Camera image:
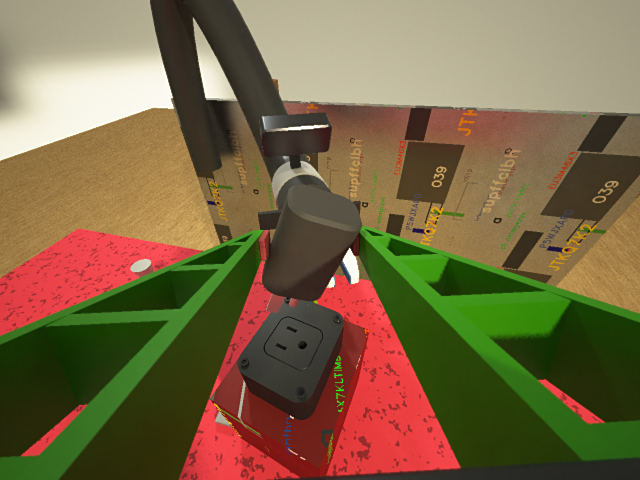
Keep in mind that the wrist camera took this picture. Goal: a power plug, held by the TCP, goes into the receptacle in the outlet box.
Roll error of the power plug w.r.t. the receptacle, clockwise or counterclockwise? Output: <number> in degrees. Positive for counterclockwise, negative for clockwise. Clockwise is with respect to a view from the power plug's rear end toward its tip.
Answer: 28
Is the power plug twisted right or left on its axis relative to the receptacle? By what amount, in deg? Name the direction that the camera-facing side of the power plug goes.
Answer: right, 28 degrees
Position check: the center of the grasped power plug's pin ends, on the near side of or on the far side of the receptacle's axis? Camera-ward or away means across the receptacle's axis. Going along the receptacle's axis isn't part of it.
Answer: far side
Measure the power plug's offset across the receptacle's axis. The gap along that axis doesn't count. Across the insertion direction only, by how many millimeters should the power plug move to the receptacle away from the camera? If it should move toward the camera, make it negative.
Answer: -3.7 mm
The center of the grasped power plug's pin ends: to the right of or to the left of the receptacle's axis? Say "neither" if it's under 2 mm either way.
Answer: left
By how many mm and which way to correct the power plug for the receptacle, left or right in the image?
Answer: 3.0 mm right
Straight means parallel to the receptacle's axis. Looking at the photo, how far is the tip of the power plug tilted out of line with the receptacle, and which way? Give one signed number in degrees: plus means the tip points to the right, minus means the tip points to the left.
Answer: -21°
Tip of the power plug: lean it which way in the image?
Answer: Right
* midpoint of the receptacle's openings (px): (293, 341)
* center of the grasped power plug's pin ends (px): (282, 302)
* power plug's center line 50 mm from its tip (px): (314, 230)
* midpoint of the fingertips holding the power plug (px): (309, 237)
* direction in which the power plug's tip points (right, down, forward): [-0.34, 0.72, 0.60]
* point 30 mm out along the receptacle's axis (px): (289, 312)
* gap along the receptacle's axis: 34.4 mm
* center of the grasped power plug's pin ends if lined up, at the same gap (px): (288, 307)
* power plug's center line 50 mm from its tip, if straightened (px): (269, 226)
